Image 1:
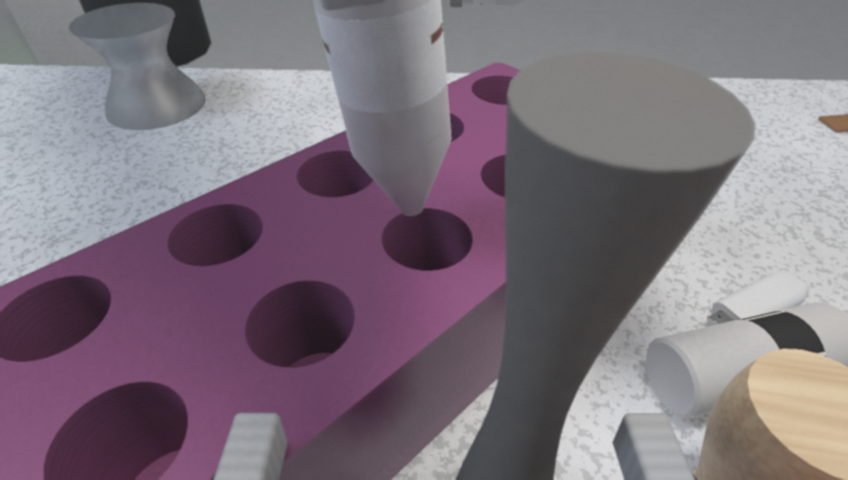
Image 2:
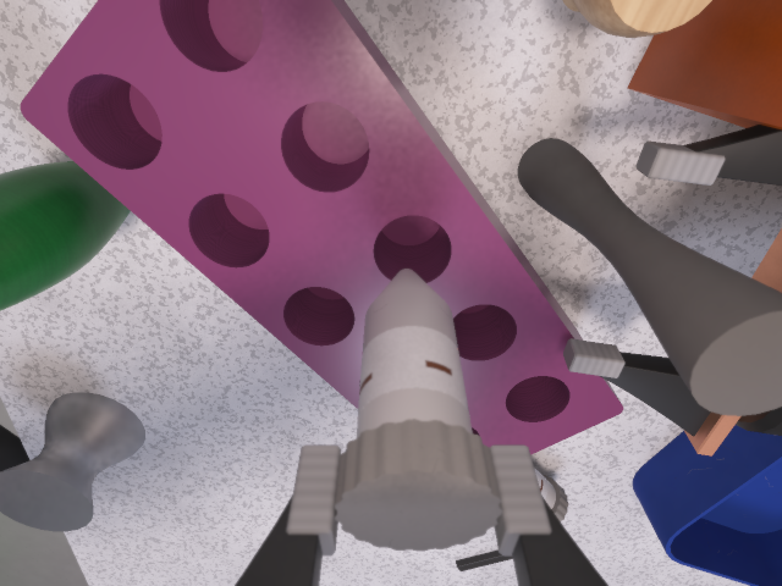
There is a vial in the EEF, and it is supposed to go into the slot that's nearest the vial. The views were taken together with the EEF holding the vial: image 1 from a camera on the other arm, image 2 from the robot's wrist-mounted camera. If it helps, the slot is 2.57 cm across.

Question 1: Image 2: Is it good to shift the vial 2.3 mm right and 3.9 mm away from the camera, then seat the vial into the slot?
No. That move goes the wrong way. Tilt the vial's tail end 7 degrees towards the camera, pivoting on its tip. Shift the vial 2.3 mm right and 3.9 mm towards the camera. Then push it straight in.
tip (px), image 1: [411, 208]
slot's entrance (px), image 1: [427, 237]
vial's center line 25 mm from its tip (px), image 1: [398, 128]
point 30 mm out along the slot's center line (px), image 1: [429, 146]
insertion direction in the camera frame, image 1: [-0.01, 0.72, 0.69]
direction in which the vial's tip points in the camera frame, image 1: [0.11, 0.70, 0.70]
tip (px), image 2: [406, 276]
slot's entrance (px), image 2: [412, 252]
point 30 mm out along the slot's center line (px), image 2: [415, 300]
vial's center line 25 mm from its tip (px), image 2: [409, 330]
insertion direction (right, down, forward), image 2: [0.01, -0.51, 0.86]
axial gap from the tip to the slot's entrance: 9.2 mm
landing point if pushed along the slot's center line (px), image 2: [406, 263]
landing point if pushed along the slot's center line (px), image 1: [412, 233]
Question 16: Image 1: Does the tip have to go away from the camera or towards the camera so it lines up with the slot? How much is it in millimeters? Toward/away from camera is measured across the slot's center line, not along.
1.7 mm towards
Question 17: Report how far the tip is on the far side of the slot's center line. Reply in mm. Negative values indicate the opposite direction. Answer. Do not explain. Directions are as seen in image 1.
1.7
